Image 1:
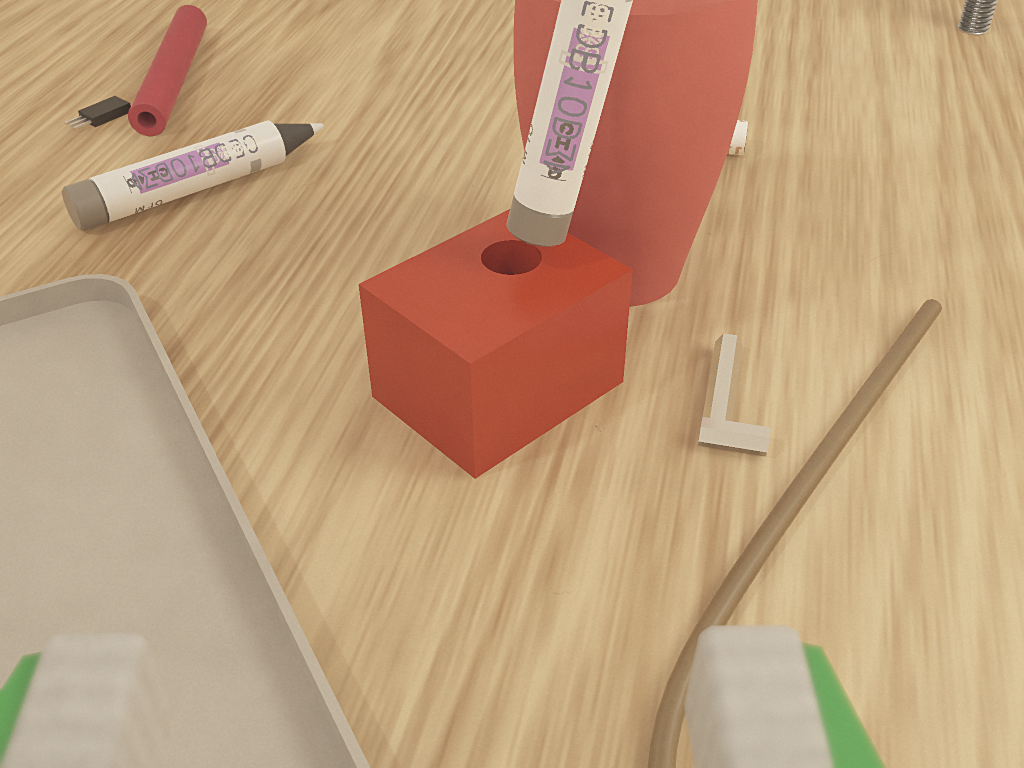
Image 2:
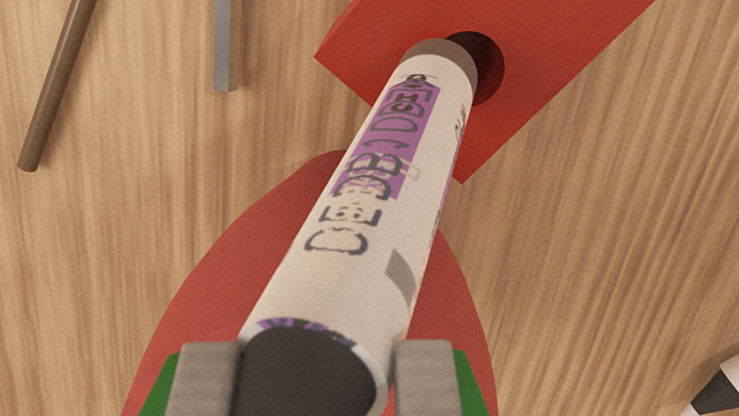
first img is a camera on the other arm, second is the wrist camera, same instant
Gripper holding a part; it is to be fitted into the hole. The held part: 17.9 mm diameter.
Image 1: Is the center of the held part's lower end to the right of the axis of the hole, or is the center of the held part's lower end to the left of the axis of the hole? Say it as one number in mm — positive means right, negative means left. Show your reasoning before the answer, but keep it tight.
Leading end at [535, 233], hole at [511, 257]
Gap along the axis ≈ 9.3 mm
Pushed straight in, it lands at [535, 260]
Its miss has a component of 23.7 px right
Scale that way ≈ 3.33 px/mm
Offset = 23.7 / 3.33 = 7.1 mm
=> 7.1
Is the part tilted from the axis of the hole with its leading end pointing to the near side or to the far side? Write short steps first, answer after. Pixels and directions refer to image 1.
If it were straight, the part would be seen about 57° from end-on
It's seen about 65° from end-on
Its tail end leans 65 - 57 = 8° to the far side, so its leading end points to the near side
=> near side
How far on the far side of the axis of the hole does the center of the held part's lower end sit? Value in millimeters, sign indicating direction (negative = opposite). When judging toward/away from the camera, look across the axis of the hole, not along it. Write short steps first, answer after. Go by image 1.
Image 1: leading end at [535, 233], hole at [511, 257]
Image 2: leading end at [437, 76], hole at [465, 70]
Let g be the gap along the axis, d the offset away from image 1's camera, and s the offset to the right in image 1
s ≈ 7.1 mm
In image 1 it looks 6.7 mm out along the axis: 0.83 g + 0.56 d - 0.01 s = 6.7
In image 2 it looks -1.5 mm out along the axis: 0.26 g + 0.9 d - 0.35 s = -1.5
Solving: g = 9.2 mm, d = -1.6 mm
=> -1.6
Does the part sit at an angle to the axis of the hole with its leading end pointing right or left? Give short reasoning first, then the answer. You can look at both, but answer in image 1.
Leading end at [535, 233]
50 mm back along its center line: [578, 68]
If it were straight, that would be at [537, 72]
The difference has a component of 42.6 px right
At about 3.76 px/mm, that's 42.6 / 3.76 = 11.3 mm
Its tail end leans asin(11.3 / 50) = 13° that way, so its leading end points left
=> left
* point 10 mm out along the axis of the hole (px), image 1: [511, 228]
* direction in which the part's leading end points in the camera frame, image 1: [-0.22, 0.81, 0.55]
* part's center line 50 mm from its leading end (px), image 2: [386, 195]
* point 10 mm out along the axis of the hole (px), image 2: [470, 81]
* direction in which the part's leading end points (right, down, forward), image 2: [0.25, -0.55, 0.80]
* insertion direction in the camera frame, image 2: [0.04, -0.44, 0.90]
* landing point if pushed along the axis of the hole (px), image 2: [435, 66]
